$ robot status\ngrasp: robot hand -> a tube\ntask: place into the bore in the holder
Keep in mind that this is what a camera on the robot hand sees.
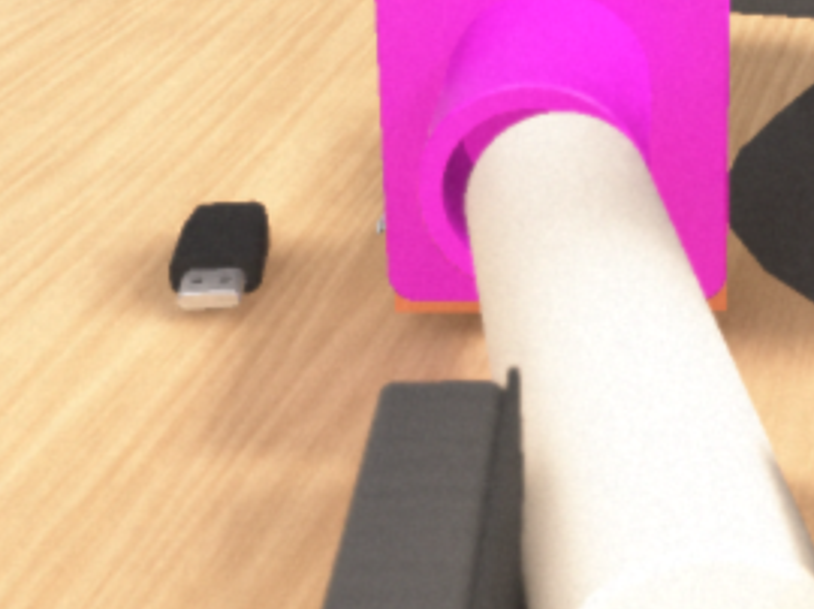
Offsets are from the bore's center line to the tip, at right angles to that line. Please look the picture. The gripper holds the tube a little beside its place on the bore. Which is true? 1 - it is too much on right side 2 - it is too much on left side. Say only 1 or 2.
1
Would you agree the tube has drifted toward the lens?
Yes
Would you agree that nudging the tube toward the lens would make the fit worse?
Yes
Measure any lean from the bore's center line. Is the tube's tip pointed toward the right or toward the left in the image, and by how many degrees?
Toward the left, 8°
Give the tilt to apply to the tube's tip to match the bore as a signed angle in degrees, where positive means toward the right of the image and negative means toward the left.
+8°
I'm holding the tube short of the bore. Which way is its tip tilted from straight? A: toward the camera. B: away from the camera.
B
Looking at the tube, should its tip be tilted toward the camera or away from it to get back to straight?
toward
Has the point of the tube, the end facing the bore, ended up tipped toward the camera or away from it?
Away from it
